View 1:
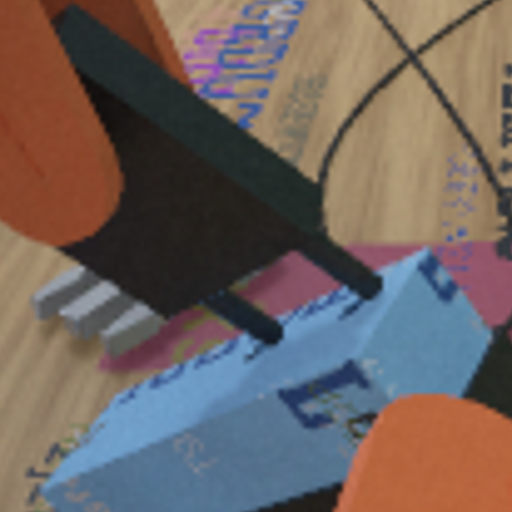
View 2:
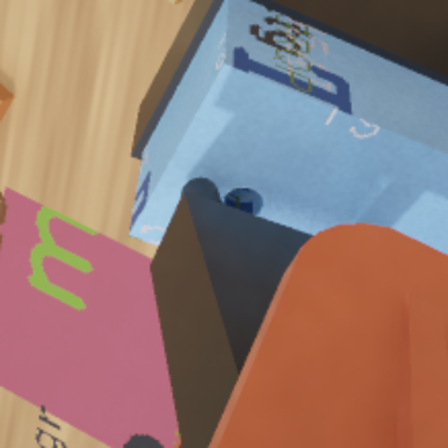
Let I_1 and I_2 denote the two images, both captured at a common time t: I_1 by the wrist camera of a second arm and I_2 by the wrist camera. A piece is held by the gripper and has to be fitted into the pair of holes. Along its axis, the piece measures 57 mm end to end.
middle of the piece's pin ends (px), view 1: [324, 314]
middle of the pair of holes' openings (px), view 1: [302, 330]
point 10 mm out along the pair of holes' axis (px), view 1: [259, 278]
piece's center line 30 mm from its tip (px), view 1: [160, 201]
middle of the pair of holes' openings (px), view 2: [320, 232]
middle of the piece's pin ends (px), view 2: [279, 221]
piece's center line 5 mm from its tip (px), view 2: [287, 236]
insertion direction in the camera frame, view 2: [-0.13, -0.55, 0.82]
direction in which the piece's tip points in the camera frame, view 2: [-0.31, -0.26, 0.91]
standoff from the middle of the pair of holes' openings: 0.9 mm
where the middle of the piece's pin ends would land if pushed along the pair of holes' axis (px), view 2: [279, 216]
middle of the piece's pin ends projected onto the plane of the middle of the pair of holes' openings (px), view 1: [328, 319]
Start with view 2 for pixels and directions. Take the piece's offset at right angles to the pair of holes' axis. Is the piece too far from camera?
No
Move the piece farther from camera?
Yes
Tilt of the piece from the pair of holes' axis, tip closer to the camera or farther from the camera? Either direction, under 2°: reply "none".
farther
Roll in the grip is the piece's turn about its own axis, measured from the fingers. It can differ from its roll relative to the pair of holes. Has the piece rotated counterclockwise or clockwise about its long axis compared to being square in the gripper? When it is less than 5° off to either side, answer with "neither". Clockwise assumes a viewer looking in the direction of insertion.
neither
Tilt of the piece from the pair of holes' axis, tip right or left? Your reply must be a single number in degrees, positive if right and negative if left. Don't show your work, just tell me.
-11
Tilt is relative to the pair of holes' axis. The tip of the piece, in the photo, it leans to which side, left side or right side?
left
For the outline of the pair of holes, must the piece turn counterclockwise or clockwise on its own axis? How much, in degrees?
0°
